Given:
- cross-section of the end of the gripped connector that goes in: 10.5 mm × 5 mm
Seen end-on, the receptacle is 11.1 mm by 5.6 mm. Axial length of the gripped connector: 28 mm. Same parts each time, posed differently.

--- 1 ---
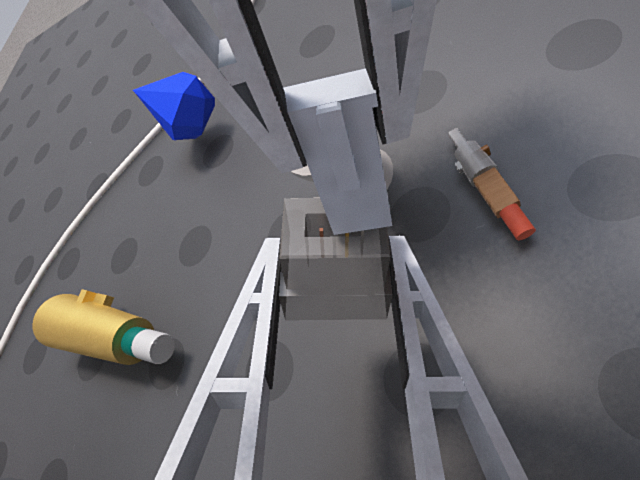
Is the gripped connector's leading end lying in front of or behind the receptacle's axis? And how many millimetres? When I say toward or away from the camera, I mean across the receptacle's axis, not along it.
in front, 0.8 mm
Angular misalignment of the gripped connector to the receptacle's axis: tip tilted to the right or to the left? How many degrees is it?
right, 12 deg
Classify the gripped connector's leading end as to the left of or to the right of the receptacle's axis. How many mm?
right, 5.1 mm
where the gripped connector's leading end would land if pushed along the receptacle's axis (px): (361, 228)

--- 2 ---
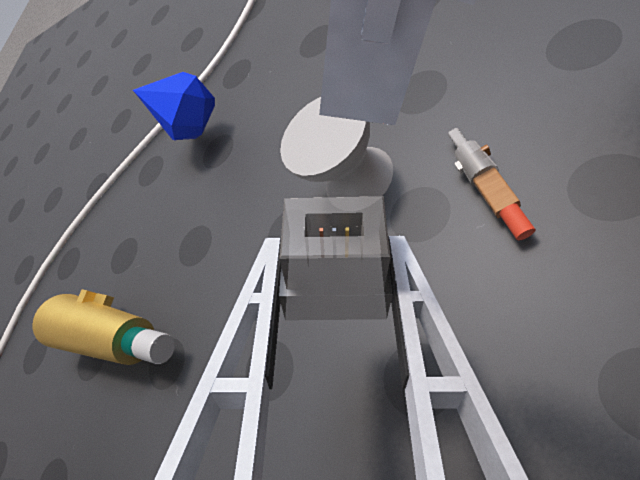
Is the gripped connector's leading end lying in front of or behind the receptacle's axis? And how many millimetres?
behind, 1.5 mm
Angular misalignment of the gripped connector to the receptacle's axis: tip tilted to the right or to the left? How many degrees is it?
left, 7 deg
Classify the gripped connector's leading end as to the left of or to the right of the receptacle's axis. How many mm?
right, 3.6 mm
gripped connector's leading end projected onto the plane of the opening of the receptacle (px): (352, 218)

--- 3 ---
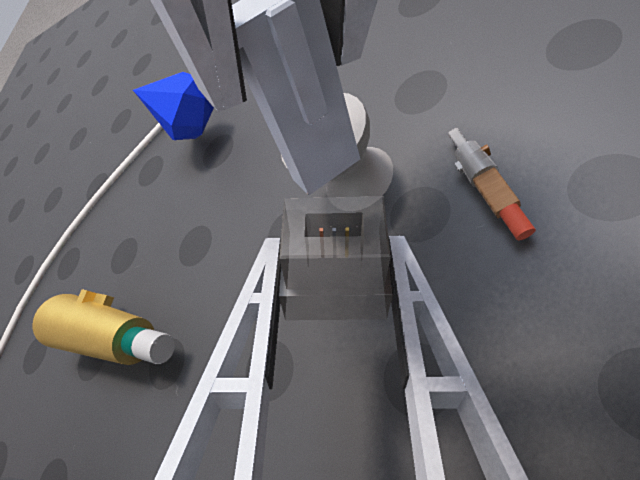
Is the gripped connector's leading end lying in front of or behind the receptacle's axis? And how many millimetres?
behind, 1.5 mm
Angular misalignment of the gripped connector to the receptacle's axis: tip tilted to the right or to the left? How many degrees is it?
right, 13 deg
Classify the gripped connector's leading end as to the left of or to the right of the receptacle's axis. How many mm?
left, 1.0 mm
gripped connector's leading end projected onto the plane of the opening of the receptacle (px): (328, 218)

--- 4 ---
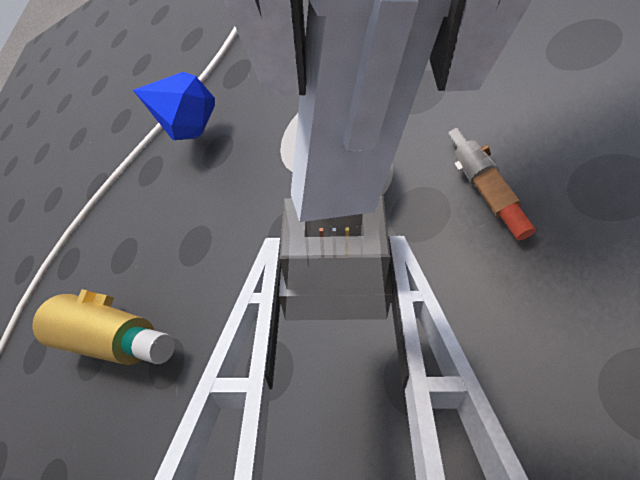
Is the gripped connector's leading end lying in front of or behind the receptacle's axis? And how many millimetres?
in front, 10.8 mm
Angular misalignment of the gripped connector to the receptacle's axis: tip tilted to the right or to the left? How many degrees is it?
left, 9 deg
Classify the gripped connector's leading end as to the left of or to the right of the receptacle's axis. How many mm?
left, 0.2 mm
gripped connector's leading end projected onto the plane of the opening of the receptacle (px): (333, 274)

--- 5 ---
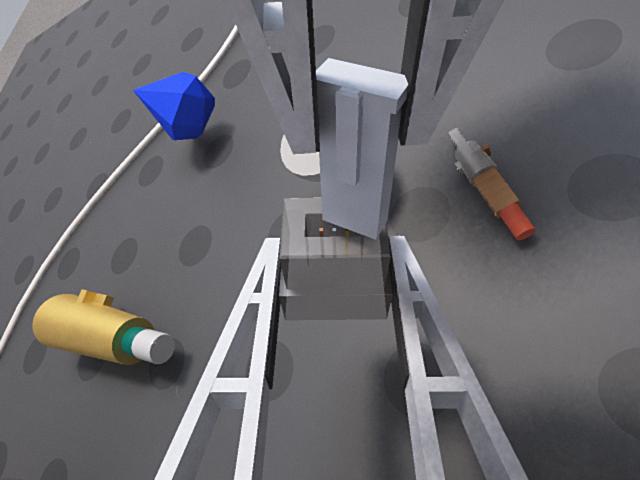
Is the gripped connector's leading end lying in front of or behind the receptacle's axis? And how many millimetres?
in front, 1.4 mm
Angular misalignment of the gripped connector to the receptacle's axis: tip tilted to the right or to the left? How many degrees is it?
0 deg
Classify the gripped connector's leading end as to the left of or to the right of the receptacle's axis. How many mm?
right, 3.8 mm
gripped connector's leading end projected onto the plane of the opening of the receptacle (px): (354, 230)

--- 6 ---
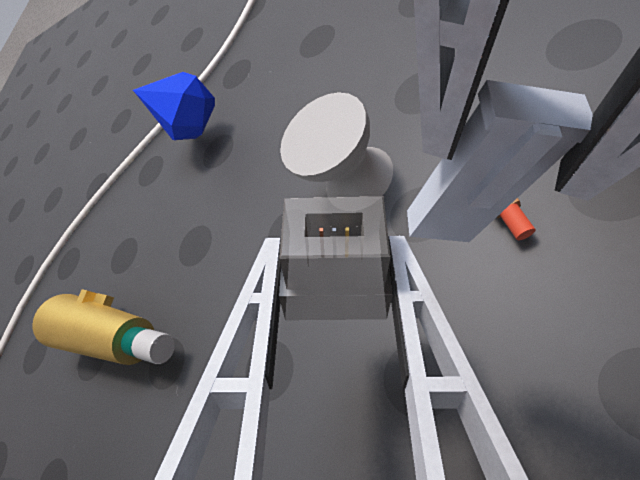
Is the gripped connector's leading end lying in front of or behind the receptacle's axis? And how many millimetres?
in front, 1.4 mm
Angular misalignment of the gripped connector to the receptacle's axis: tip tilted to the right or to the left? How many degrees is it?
left, 13 deg
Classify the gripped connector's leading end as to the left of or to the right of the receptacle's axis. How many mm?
right, 18.2 mm
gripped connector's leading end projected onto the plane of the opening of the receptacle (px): (431, 244)

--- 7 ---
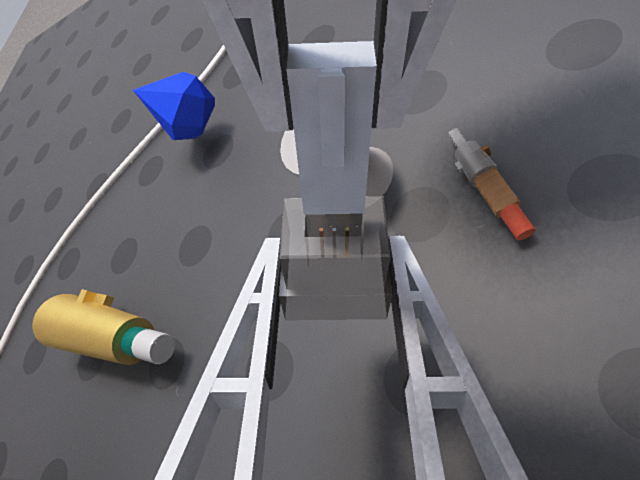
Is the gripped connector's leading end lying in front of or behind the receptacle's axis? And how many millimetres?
0.0 mm
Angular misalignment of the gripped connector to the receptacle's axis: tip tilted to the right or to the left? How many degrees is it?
0 deg
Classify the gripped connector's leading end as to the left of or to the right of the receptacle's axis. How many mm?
0.0 mm
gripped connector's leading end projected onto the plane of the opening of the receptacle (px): (334, 224)

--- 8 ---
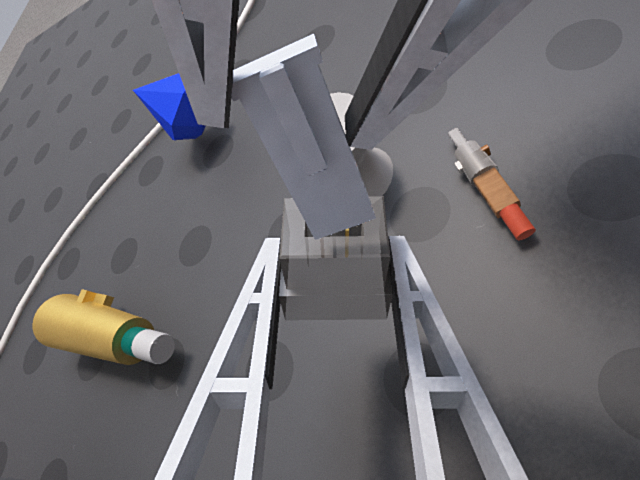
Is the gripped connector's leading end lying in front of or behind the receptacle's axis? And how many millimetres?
in front, 5.0 mm
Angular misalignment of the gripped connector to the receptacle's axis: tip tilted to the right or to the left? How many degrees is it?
right, 19 deg
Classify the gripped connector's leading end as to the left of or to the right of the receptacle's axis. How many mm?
right, 1.7 mm
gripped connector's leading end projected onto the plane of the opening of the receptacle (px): (343, 246)
